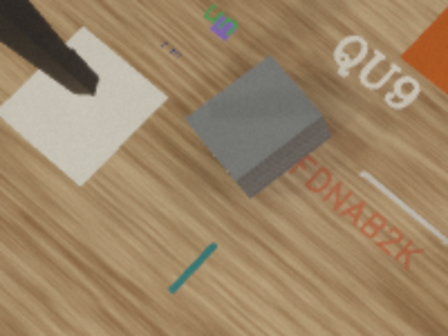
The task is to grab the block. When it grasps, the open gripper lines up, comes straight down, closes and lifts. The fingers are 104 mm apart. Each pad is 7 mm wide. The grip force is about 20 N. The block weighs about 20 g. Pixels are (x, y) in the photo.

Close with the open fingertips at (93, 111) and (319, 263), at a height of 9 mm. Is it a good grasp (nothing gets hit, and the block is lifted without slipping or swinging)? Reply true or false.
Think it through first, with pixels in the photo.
Way in: clear.
Between the pads: nothing. They close 3 mm to the side of it.
Answer: false
